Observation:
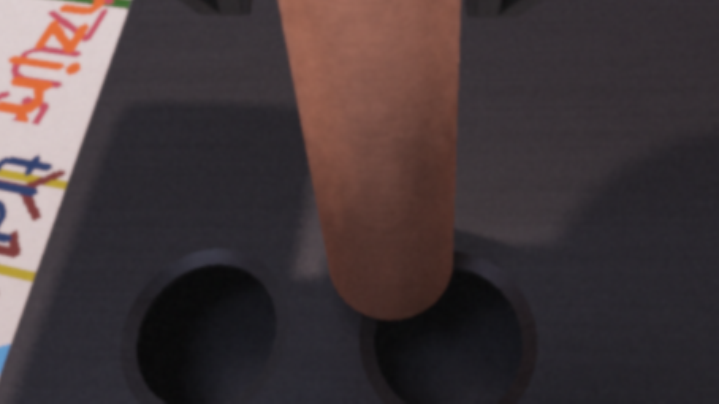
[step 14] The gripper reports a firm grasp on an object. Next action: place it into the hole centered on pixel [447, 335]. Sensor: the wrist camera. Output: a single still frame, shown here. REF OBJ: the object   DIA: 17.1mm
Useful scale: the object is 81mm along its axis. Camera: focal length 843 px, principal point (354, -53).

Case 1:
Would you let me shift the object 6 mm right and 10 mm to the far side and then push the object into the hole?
Not yet. That move goes the wrong way. Swing the object's top 3.3° left, pivoting on its bottom. Shift the object 6 mm right and 10 mm to the near side. Then push it straight in.
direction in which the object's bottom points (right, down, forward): [0.07, 0.72, 0.69]
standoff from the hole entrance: 2 mm
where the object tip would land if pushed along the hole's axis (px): (392, 269)
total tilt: 3.3°
